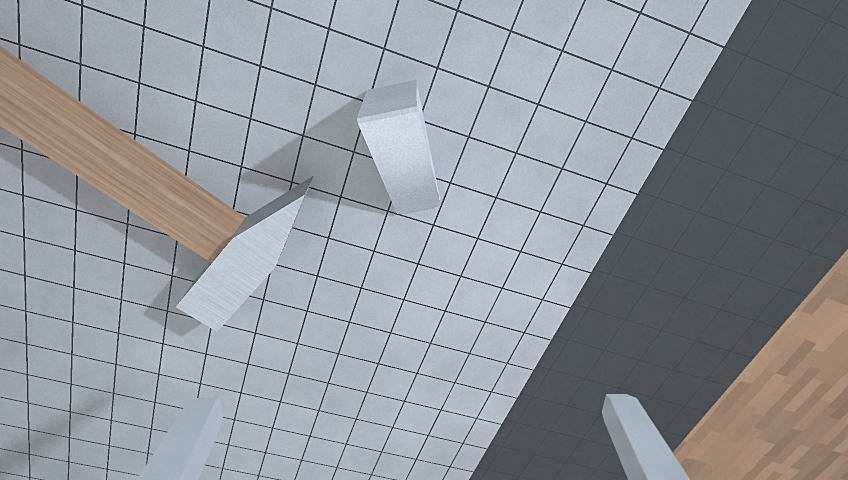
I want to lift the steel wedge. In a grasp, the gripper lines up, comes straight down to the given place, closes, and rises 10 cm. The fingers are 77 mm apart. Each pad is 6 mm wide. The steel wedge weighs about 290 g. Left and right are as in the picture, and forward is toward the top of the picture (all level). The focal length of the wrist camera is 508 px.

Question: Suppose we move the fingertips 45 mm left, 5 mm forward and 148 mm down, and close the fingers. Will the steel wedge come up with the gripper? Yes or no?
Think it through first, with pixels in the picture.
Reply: Open fingertips: (229, 148) and (400, 149)
Their height above the table: 13 mm
Way in: a finger hits the steel wedge at (398, 158).
Answer: No

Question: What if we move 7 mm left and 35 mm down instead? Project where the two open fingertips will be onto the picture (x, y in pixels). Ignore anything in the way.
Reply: (237, 303) and (532, 302)

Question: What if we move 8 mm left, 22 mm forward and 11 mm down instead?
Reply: (180, 283) and (565, 281)

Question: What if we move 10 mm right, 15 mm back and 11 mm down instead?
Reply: (292, 417) and (619, 414)

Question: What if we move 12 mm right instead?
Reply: (279, 405) and (660, 402)

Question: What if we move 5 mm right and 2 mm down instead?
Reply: (246, 398) and (623, 395)
